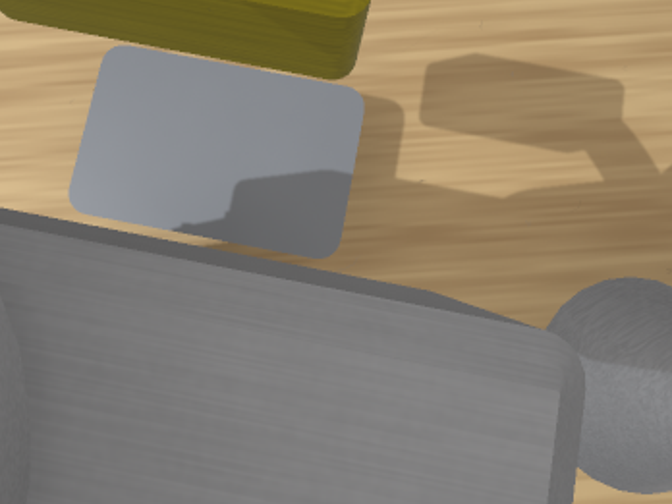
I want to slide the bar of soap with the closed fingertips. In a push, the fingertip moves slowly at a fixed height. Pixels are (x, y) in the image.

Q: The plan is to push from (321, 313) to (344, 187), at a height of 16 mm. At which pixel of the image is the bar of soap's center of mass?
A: (224, 155)

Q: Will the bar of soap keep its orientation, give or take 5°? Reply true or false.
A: false
